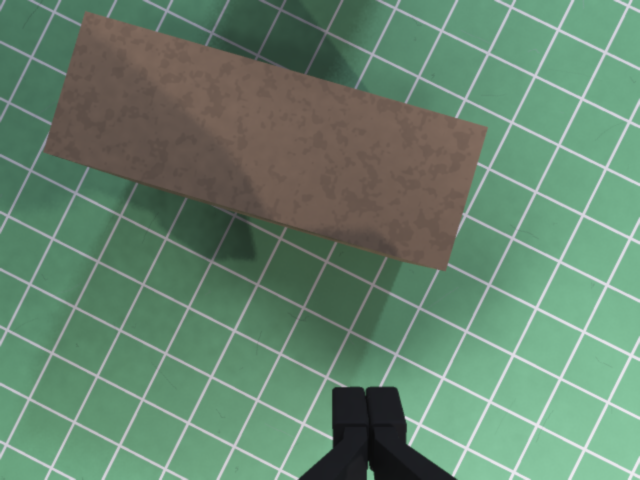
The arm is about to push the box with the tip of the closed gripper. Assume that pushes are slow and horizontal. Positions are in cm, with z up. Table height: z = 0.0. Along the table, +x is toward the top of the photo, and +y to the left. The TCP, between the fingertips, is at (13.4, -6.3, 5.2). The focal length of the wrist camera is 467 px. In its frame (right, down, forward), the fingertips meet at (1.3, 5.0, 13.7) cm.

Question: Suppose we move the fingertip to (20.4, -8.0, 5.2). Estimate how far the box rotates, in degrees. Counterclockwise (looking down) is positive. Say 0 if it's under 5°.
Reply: 27

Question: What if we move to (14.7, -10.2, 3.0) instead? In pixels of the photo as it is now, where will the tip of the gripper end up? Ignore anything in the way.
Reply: (475, 350)

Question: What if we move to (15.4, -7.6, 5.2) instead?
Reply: (407, 340)

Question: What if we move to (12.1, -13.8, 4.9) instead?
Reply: (617, 452)
